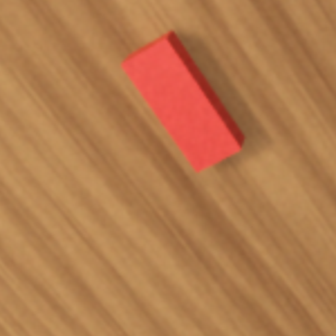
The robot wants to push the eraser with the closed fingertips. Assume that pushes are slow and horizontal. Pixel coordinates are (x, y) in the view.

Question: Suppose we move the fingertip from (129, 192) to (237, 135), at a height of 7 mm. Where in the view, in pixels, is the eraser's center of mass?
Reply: (184, 102)

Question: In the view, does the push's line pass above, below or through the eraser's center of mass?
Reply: Below it

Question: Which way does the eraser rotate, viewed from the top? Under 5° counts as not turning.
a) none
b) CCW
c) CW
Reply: b
